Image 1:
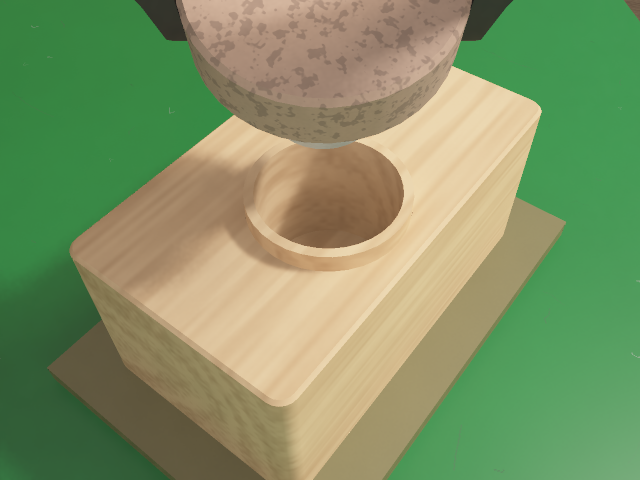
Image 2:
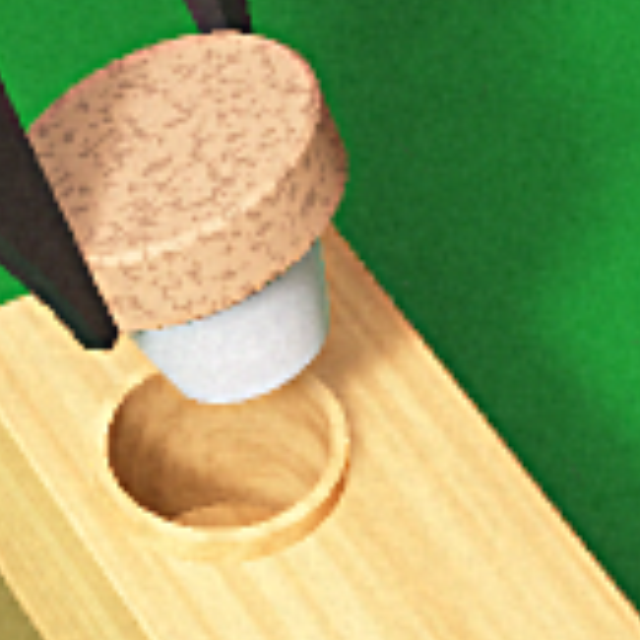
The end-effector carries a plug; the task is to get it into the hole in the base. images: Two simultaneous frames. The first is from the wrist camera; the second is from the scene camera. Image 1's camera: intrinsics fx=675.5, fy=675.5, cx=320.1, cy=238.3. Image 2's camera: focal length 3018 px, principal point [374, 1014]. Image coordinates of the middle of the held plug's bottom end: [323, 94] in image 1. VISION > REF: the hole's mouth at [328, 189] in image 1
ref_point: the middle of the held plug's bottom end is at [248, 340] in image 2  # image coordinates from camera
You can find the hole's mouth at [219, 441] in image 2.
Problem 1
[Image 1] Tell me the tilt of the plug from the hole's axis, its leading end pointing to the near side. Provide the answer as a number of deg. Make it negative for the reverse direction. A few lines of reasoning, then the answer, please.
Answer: If it were straight, the plug would be seen about 51° from end-on
It's seen about 31° from end-on
Its top leans 51 - 31 = 20° to the near side, so its leading end points to the far side
Final answer: -20
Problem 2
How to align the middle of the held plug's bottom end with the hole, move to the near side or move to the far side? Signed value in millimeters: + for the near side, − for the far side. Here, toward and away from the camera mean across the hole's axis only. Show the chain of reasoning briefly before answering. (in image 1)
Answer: Image 1: leading end at [323, 94], hole at [328, 189]
Image 2: leading end at [248, 340], hole at [219, 441]
Let g be the gap along the axis, d the offset away from image 1's camera, and s the offset to the right in image 1
s ≈ -1.0 mm
In image 1 it looks 19.9 mm out along the axis: 0.68 g + 0.73 d = 19.9
In image 2 it looks 14.2 mm out along the axis: 0.66 g - 0.33 d - 0.67 s = 14.2
Solving: g = 23.3 mm, d = 5.6 mm
Final answer: 5.6
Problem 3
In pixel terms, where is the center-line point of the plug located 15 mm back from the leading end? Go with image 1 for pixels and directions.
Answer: [323, 52]
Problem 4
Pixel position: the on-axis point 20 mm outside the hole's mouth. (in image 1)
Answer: [328, 123]
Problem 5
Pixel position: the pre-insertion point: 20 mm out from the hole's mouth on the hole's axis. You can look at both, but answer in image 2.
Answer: [213, 350]
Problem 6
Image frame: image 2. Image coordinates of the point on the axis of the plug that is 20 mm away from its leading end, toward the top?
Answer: [198, 235]
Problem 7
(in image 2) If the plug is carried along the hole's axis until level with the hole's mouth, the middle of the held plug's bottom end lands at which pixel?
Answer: [254, 446]
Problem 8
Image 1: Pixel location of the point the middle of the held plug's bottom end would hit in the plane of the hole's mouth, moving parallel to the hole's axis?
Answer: [324, 172]
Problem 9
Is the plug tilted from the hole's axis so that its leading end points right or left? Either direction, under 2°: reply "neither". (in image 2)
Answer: Right
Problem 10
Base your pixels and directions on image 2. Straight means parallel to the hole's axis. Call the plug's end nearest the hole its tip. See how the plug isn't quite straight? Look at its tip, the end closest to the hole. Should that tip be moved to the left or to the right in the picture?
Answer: Left
